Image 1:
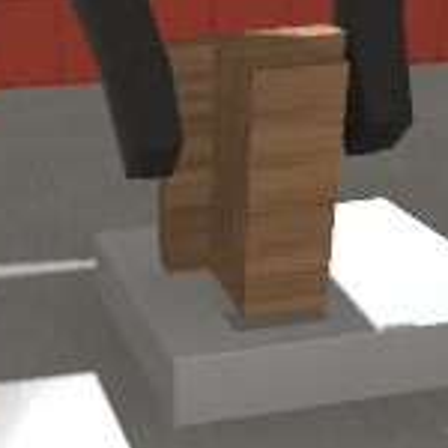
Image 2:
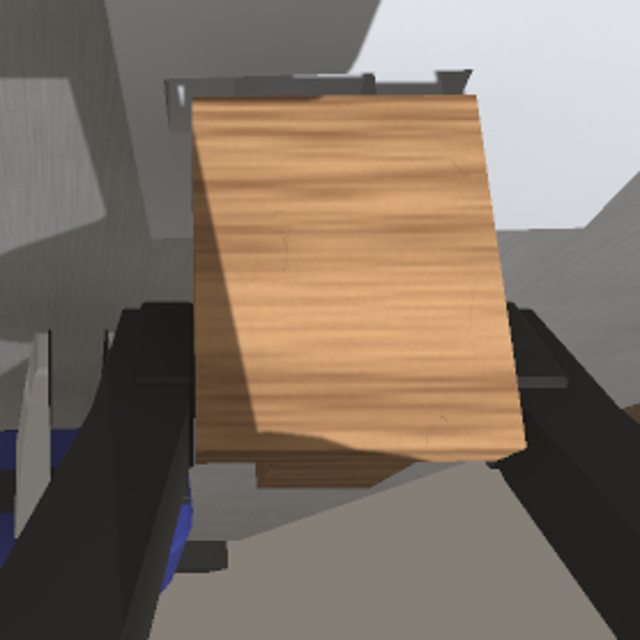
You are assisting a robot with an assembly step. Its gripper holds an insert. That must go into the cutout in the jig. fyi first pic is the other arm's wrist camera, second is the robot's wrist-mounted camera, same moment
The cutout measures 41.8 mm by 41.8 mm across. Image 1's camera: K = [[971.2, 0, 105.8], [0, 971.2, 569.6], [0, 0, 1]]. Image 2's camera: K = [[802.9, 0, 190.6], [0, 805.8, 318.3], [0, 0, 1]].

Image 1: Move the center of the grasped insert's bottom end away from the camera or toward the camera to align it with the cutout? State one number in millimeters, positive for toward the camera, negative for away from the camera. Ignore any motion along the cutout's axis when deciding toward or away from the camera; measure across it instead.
+0.8
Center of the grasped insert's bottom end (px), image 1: [258, 279]
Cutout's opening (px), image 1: [252, 290]
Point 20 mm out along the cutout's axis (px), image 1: [256, 202]
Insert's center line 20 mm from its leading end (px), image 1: [263, 190]
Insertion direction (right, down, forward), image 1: [0.05, 0.79, 0.61]
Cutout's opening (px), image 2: [302, 155]
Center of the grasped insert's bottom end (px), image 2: [313, 166]
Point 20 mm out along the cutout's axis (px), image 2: [310, 271]
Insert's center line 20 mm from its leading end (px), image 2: [321, 285]
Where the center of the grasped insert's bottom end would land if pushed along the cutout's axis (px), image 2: [312, 153]
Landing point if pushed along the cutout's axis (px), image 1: [258, 289]

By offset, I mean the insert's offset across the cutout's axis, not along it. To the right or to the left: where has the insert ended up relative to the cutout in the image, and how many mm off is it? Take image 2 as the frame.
To the right, 1.6 mm

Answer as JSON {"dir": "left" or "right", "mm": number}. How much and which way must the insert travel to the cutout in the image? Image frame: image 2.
{"dir": "left", "mm": 1.6}
